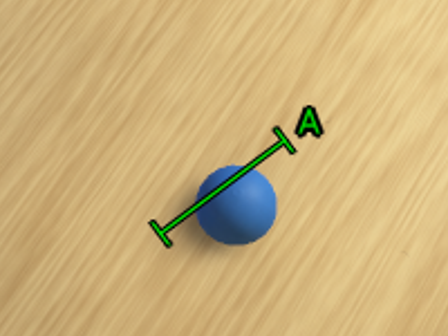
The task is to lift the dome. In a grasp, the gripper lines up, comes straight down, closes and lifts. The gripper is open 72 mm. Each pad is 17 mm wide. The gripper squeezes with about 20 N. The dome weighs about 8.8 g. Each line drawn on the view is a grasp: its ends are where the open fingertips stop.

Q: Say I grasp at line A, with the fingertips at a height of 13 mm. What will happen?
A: It slips out of the fingers as they lift.
